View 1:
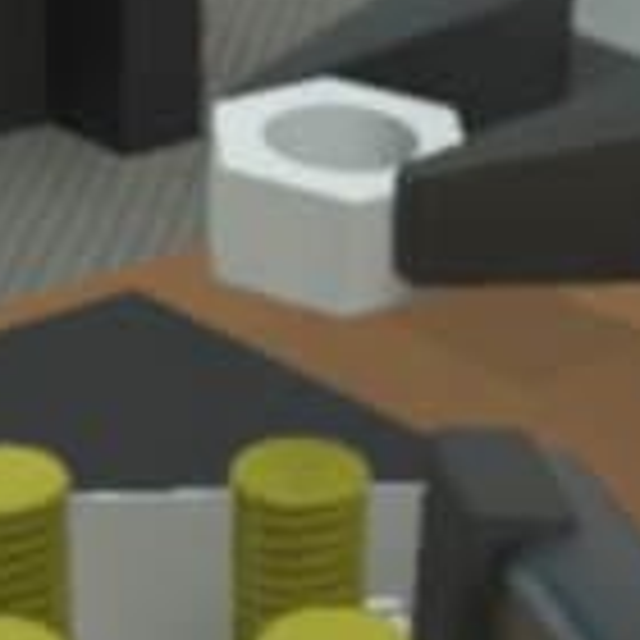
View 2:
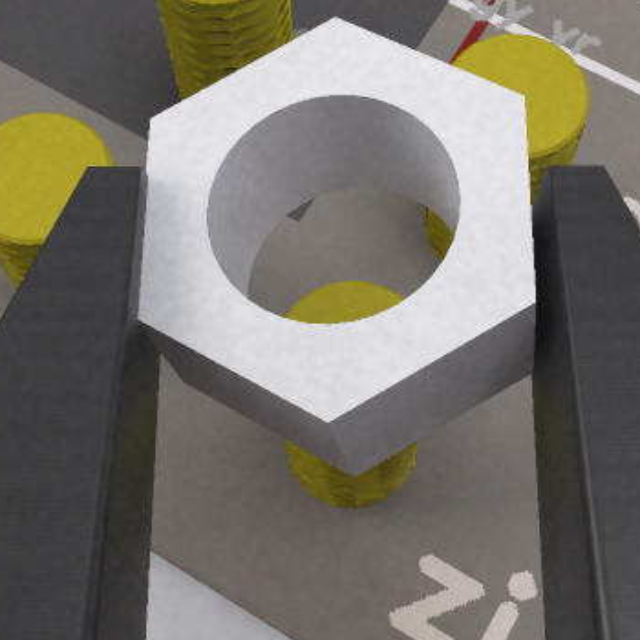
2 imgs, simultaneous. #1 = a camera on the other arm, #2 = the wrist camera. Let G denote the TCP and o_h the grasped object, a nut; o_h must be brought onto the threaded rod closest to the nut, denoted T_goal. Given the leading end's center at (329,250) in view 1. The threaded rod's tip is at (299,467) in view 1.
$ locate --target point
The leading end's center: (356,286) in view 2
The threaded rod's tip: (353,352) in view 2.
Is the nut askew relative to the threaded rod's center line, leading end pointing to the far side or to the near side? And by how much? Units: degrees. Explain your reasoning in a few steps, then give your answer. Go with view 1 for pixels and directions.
Leading end at (329,250)
10 mm back along its center line: (337,168)
If it were straight, that would be at (330,163)
The difference has a component of 3.5 px to the near side
At about 3.25 px/mm, that's 3.5 / 3.25 = 1.1 mm
Its rear end leans asin(1.1 / 10) = 6° that way, so its leading end points to the far side
So: 6° to the far side

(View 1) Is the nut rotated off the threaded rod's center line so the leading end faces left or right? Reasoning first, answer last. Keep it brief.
Leading end at (329,250)
10 mm back along its center line: (337,168)
If it were straight, that would be at (330,163)
The difference has a component of 6.7 px right
At about 9.48 px/mm, that's 6.7 / 9.48 = 0.7 mm
Its rear end leans asin(0.7 / 10) = 4° that way, so its leading end points left
So: Left

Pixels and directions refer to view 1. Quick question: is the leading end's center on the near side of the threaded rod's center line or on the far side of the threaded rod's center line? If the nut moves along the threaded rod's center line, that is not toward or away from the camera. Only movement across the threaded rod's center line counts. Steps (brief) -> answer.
View 1: leading end at (329,250), threaded rod at (299,467)
View 2: leading end at (356,286), threaded rod at (353,352)
Let g be the gap along the axis, d the offset away from view 1's camera, and s the offset to the right in view 1
s ≈ 2.9 mm
In view 1 it looks 23.5 mm out along the axis: 0.89 g + 0.46 d = 23.5
In view 2 it looks 0.2 mm across the axis (right is positive): 0.81 d - 0.58 s = 0.2
Solving: g = 25.2 mm, d = 2.3 mm
So: Far side

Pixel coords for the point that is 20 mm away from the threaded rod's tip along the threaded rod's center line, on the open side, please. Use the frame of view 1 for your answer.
(301,303)

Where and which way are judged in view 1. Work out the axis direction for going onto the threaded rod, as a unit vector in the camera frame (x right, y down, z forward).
[0.03, 0.91, 0.42]

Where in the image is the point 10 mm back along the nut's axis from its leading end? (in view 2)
(339,228)

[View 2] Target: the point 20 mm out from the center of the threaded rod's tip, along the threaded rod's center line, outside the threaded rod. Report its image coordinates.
(354,269)

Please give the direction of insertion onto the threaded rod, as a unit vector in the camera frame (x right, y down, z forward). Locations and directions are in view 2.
[0.01, 0.40, 0.92]

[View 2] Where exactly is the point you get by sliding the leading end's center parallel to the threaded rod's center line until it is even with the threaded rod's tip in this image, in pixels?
(354,389)

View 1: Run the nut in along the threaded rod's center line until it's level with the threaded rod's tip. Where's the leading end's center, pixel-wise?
(325,458)

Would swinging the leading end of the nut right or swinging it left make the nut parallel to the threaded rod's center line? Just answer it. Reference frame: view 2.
Left
